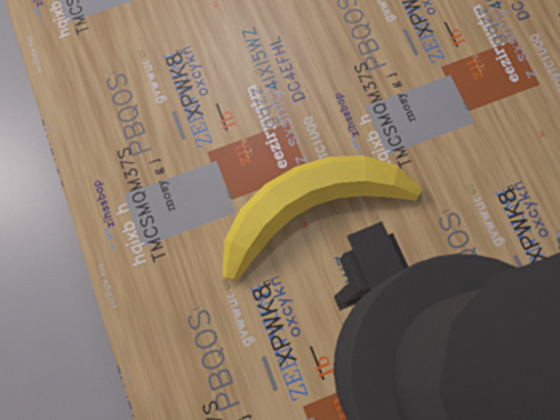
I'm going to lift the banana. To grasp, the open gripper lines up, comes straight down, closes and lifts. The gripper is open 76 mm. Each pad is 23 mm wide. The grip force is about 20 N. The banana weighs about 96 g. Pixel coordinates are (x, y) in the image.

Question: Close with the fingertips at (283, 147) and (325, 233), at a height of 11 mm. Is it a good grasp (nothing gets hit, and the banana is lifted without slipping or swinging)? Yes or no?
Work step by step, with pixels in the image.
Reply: Way in: clear.
The fingers overlap it by 18 mm from their tips.
Width at the pads: 34 mm
Once gripped, the pads press on it head-on.
Weight: about 96 g
Center of mass: (309, 197), 9 mm horizontally from the middle of where it's gripped
The pads can hold that.
Answer: Yes
